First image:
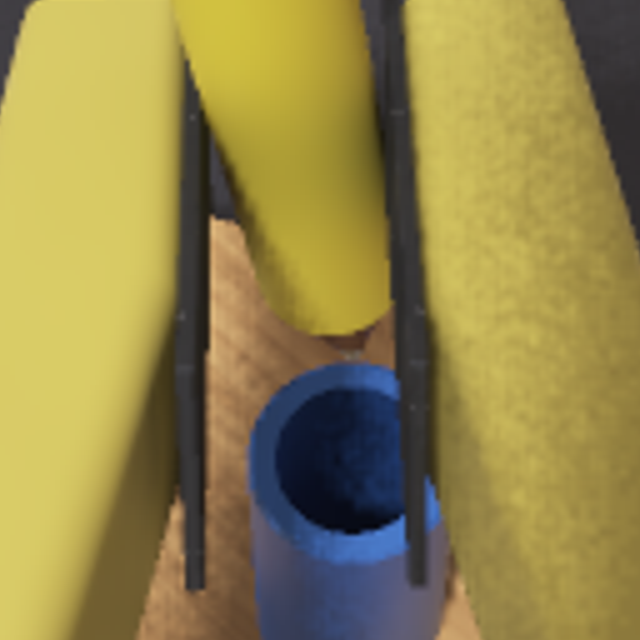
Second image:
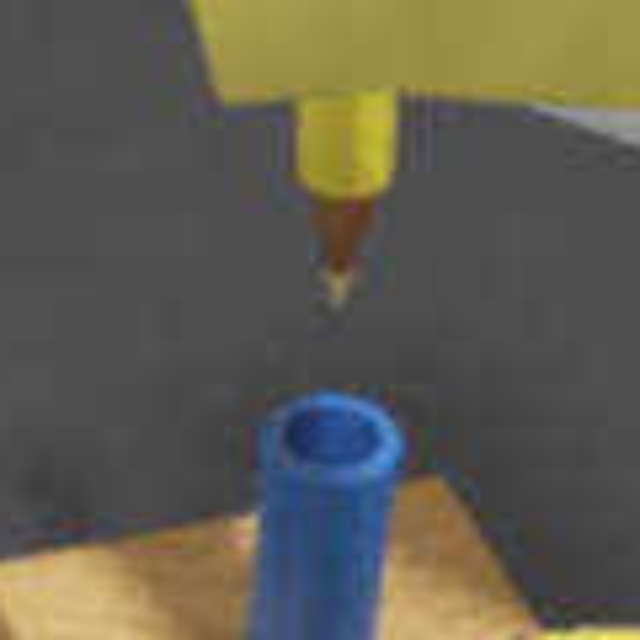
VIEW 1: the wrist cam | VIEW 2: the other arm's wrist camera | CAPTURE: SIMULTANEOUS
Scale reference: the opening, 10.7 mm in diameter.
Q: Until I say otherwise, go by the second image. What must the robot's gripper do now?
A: Swing the held pen's rear end 2.5 degrees right and 4.6 degrees away from the camera, pivoting on its leading end. Move the held pen 0.8 mm right and 0.9 mm toward the camera. Then slide it straight in.
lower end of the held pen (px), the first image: (353, 354)
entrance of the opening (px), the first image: (352, 459)
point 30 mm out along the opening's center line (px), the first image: (355, 298)
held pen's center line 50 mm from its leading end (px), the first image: (275, 36)
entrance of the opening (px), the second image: (332, 436)
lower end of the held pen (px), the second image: (338, 299)
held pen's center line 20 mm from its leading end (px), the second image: (345, 142)
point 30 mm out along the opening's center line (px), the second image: (357, 200)
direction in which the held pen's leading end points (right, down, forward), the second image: [0.04, 0.67, 0.74]
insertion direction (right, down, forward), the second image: [-0.02, 0.73, 0.69]
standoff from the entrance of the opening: 17.2 mm
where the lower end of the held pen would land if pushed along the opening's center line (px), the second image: (325, 430)
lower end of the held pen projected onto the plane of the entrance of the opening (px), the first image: (351, 442)

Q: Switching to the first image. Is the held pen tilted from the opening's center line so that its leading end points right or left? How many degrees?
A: right, 4.9 degrees

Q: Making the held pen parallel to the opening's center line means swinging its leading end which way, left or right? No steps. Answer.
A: left
